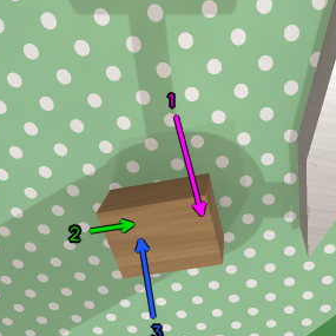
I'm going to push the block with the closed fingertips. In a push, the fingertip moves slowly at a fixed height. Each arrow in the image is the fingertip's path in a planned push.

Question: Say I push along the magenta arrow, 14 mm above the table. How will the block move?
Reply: It slides, and turns clockwise by about 30° (seen from above).
